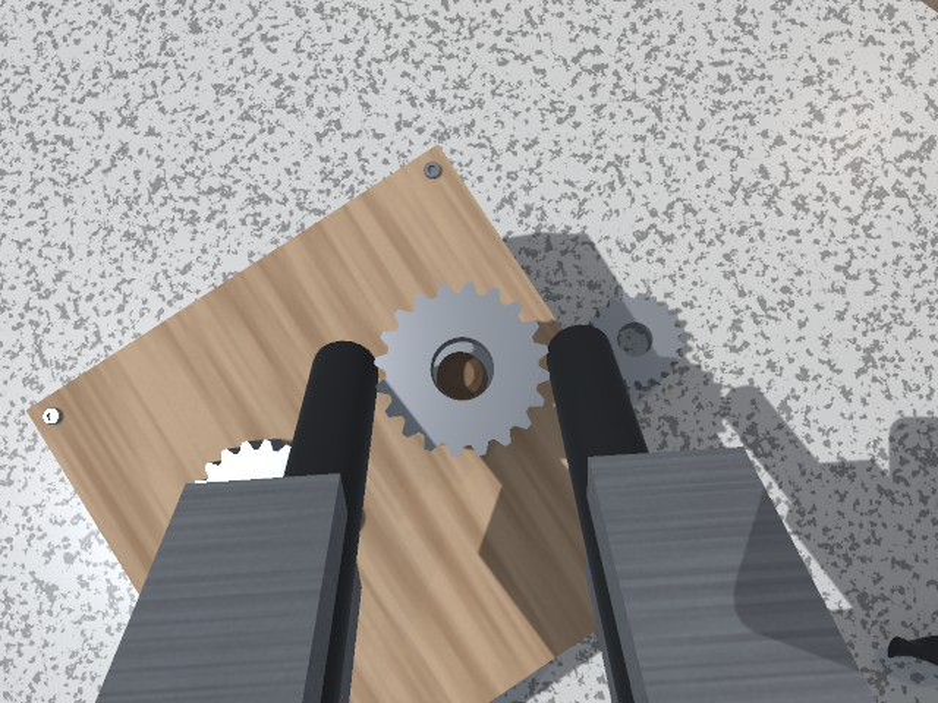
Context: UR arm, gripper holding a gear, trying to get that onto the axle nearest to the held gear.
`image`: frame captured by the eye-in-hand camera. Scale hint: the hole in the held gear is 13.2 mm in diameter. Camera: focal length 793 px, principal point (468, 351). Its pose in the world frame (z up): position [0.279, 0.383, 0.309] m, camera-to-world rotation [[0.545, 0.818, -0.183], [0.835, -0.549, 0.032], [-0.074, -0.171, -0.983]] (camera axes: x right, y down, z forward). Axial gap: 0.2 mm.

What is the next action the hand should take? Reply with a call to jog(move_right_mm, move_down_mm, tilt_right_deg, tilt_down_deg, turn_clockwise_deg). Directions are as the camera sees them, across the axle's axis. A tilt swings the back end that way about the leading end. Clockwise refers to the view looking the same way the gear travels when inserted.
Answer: jog(-0.7, 0.6, 0, 0, 0)
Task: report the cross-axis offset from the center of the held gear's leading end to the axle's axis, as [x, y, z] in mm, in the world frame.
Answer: [0.1, -0.9, 0.0]
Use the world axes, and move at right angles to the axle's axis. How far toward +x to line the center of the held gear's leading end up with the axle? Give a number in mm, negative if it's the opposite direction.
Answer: 0.1
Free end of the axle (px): (459, 374)
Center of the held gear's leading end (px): (463, 371)
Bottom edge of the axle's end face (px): (459, 388)
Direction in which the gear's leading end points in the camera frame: [0.00, 0.07, 1.00]
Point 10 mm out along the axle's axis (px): (458, 371)
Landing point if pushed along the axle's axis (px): (463, 371)
